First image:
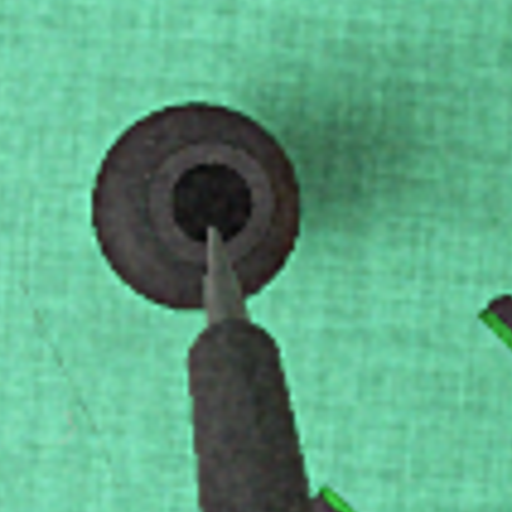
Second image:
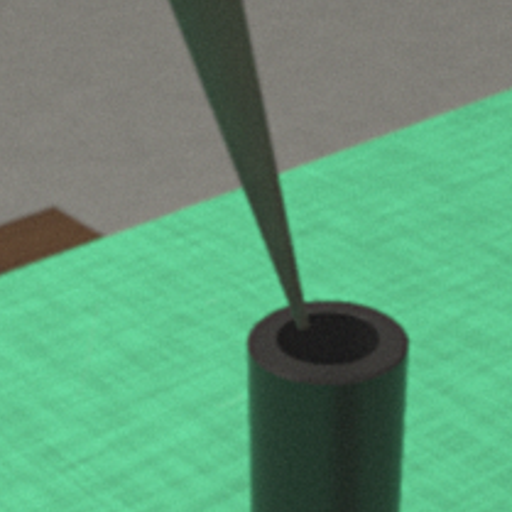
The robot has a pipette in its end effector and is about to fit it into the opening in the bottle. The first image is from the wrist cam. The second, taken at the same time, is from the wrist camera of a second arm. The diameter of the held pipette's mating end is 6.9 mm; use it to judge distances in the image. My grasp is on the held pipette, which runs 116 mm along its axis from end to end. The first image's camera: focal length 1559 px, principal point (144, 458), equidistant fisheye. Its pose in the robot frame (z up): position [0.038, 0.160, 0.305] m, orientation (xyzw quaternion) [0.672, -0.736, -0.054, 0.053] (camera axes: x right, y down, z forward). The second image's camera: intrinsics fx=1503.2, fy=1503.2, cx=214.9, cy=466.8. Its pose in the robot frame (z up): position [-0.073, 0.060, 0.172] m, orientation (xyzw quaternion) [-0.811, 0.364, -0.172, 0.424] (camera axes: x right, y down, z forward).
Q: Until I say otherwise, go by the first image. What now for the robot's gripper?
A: Tilt the pipette's rear end 18 deg up in the image, pivoting on its tip. Move the pipette 4.0 mm up in the image. Then guide it straight in.
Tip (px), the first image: (213, 232)
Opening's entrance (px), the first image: (211, 203)
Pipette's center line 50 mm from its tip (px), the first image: (236, 378)
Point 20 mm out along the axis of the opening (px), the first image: (218, 201)
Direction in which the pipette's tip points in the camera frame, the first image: [-0.01, -0.45, 0.89]
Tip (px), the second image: (303, 325)
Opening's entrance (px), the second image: (327, 338)
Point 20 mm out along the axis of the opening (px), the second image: (330, 170)
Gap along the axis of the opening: 3.3 mm
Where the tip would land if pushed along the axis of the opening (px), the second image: (303, 351)
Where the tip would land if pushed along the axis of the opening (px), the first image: (212, 231)
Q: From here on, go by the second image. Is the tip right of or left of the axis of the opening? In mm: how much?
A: Left, 2.7 mm
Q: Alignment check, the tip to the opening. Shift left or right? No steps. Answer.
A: Right
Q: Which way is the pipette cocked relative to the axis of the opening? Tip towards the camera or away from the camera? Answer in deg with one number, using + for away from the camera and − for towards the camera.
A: 13
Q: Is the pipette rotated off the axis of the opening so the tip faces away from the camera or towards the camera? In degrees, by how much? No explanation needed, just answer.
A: Away, 13 deg
